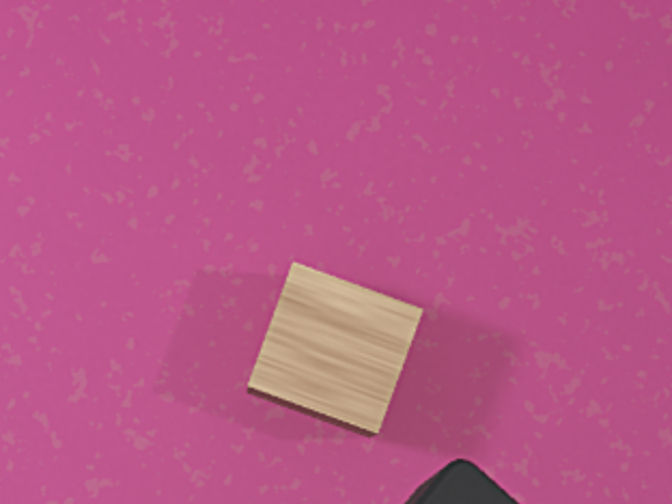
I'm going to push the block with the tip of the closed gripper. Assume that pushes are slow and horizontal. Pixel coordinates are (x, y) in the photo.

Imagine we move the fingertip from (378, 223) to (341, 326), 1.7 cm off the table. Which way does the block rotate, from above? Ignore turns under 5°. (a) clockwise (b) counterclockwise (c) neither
c
